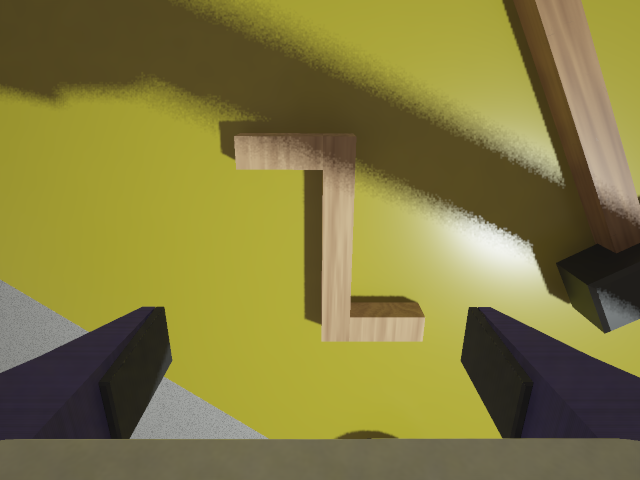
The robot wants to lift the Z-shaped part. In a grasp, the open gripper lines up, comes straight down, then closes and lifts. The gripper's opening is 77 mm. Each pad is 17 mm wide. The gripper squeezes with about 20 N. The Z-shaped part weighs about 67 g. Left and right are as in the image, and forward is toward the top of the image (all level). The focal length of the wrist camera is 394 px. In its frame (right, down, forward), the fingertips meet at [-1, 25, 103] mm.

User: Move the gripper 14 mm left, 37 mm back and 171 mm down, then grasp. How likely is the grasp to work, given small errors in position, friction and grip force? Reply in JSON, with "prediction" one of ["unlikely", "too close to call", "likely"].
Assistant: {"prediction": "too close to call"}

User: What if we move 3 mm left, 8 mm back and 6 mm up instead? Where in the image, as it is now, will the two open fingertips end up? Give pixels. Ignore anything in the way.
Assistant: [154, 371] and [456, 372]

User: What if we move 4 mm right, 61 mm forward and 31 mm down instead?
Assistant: [192, 87] and [465, 88]
